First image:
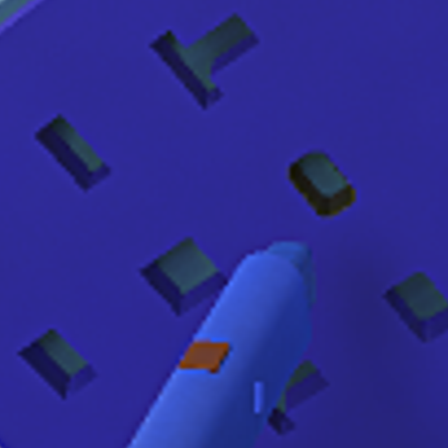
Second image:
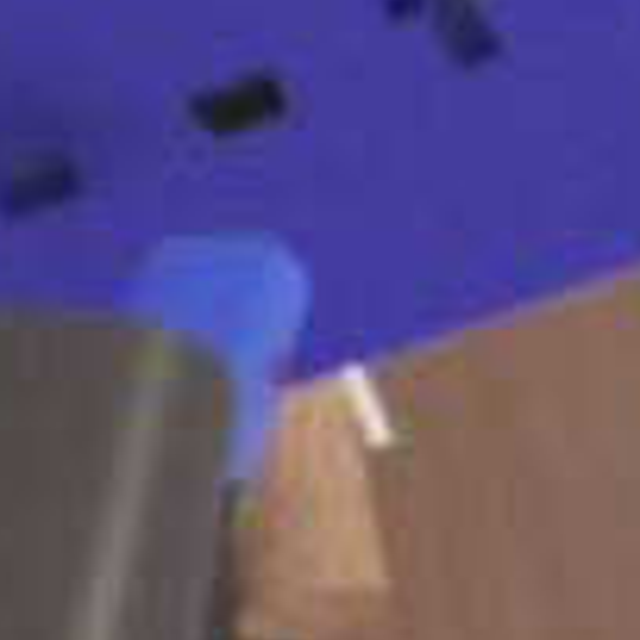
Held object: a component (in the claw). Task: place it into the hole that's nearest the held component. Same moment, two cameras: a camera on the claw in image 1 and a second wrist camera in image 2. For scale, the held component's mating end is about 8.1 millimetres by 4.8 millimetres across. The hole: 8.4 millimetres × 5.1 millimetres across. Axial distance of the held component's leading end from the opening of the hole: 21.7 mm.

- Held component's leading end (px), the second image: (237, 252)
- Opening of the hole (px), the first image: (321, 184)
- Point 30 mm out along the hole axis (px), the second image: (224, 340)

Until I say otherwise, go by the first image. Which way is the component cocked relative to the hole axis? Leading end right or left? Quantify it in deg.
Right, 18°

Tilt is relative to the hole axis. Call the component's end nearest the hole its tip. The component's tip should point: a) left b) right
a
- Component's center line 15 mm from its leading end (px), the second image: (205, 327)

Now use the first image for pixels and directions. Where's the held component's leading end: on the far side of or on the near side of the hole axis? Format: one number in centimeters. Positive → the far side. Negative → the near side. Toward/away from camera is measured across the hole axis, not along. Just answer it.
0.0
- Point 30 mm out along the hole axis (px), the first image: (315, 308)
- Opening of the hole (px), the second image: (237, 105)
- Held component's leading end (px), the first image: (297, 266)
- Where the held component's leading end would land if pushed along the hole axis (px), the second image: (245, 87)
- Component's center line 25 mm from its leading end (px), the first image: (210, 416)

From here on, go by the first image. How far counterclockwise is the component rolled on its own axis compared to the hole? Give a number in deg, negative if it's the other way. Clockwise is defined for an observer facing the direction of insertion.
-30

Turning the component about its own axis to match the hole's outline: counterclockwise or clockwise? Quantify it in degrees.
Counterclockwise, 30°

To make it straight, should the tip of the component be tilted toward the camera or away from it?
The tip should be tilted 11° away from the camera.
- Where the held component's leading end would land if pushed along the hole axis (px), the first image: (303, 181)

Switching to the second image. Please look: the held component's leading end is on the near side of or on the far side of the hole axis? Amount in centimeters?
Near side, 0.2 cm

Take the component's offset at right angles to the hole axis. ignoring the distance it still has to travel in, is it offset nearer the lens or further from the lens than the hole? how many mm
nearer the lens, 2 mm
